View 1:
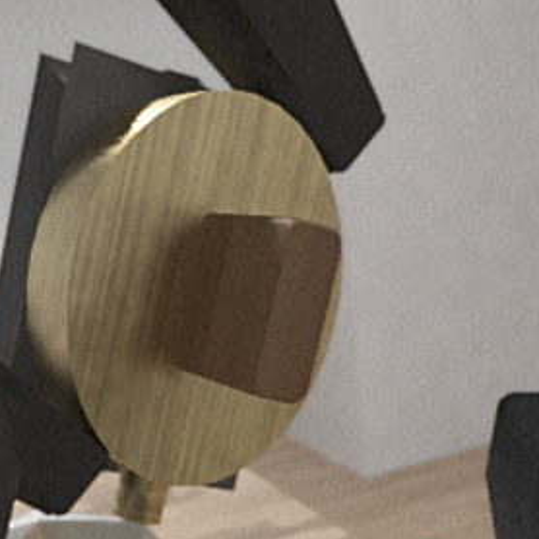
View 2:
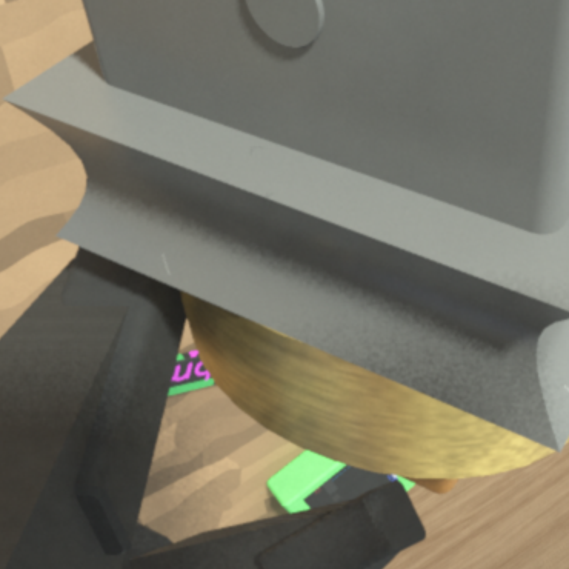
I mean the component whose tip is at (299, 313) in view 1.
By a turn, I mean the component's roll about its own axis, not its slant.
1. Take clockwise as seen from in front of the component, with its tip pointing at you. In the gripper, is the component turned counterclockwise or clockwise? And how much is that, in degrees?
Counterclockwise, 29°

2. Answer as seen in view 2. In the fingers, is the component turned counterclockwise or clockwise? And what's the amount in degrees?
Clockwise, 29°

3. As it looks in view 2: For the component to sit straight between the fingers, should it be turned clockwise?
No

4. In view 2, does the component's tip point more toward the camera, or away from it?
Away

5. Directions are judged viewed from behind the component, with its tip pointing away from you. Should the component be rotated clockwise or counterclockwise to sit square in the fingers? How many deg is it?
Counterclockwise, 29°
